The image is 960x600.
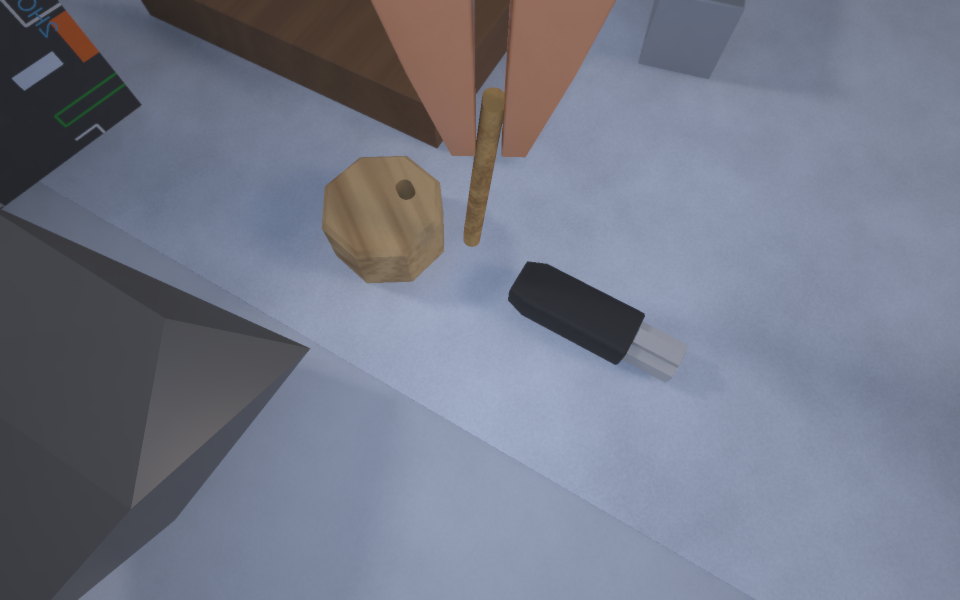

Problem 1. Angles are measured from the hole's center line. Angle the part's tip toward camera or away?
away

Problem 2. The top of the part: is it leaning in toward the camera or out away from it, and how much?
Out away from the camera, 3 degrees

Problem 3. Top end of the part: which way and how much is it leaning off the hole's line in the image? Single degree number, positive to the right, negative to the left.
6°

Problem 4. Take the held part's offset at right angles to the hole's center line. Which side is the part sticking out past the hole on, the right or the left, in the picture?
right

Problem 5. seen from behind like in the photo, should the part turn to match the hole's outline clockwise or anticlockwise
anticlockwise

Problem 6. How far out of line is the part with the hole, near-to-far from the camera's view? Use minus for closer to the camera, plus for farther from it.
-21.8 mm

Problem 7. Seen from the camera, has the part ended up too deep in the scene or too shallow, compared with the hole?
Too shallow
